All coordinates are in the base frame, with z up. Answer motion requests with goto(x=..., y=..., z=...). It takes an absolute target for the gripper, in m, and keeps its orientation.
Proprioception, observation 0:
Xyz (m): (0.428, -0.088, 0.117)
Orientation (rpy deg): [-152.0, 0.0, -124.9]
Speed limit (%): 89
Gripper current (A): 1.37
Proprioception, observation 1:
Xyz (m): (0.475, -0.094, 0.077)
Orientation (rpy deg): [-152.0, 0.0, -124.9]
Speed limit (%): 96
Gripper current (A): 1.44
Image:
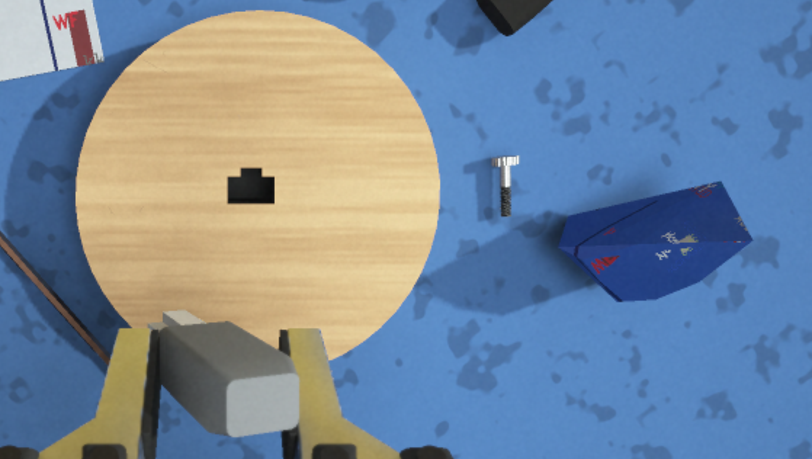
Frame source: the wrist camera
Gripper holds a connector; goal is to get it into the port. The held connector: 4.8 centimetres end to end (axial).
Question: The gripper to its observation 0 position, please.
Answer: goto(x=0.428, y=-0.088, z=0.117)

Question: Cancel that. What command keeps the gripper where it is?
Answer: goto(x=0.475, y=-0.094, z=0.077)
